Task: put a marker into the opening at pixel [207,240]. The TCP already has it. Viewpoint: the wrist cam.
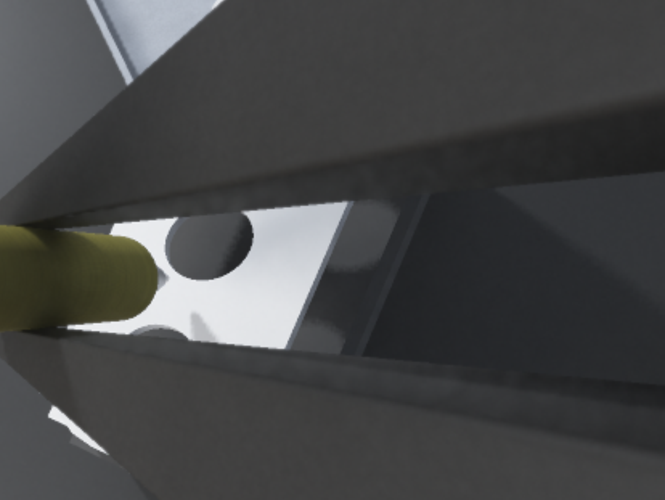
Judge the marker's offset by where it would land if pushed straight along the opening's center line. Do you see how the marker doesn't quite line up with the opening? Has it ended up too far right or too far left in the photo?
It's ended up too far left.
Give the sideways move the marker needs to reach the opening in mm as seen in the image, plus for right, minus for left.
+8.8 mm
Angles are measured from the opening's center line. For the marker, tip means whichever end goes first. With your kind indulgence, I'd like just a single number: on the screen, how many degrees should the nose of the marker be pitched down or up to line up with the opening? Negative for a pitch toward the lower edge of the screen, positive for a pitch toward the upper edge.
-20°
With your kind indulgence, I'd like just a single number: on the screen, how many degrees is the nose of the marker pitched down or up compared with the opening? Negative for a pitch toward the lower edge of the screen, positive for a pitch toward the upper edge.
+20°
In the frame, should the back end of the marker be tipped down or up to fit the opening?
up
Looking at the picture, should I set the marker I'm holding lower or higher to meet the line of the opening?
higher
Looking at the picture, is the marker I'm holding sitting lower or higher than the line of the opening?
lower
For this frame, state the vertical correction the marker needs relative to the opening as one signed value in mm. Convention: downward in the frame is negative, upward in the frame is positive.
+10.0 mm
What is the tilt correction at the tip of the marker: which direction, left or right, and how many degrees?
Left, 6°
